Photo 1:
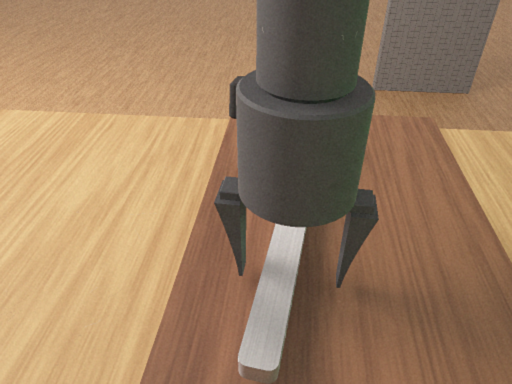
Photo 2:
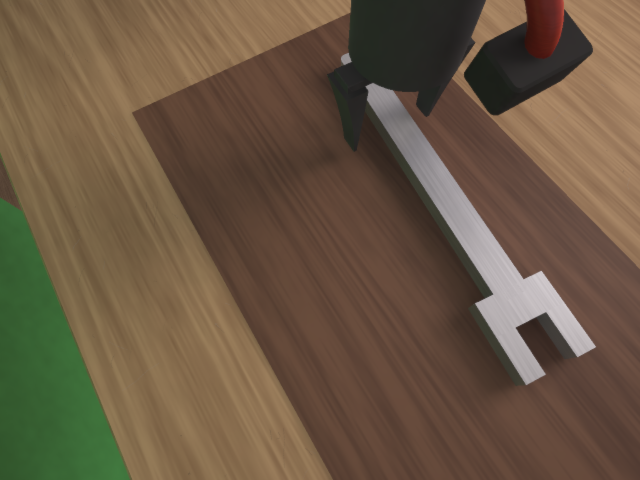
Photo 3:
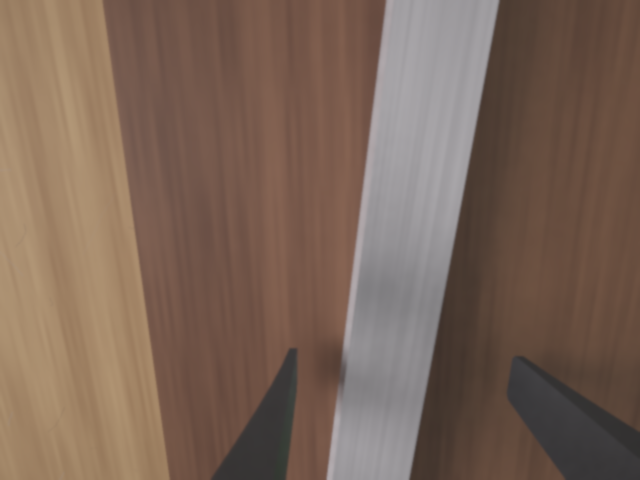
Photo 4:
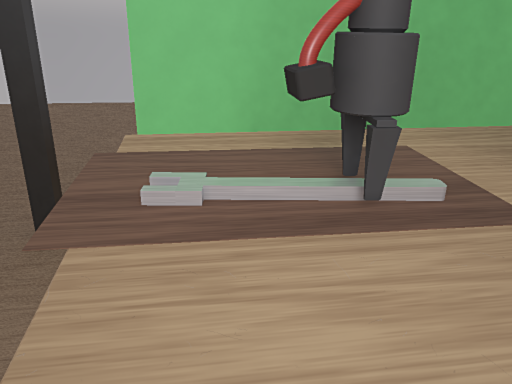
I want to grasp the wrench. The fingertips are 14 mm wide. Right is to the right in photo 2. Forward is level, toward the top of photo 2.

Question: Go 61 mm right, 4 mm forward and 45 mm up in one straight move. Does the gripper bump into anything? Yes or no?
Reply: No
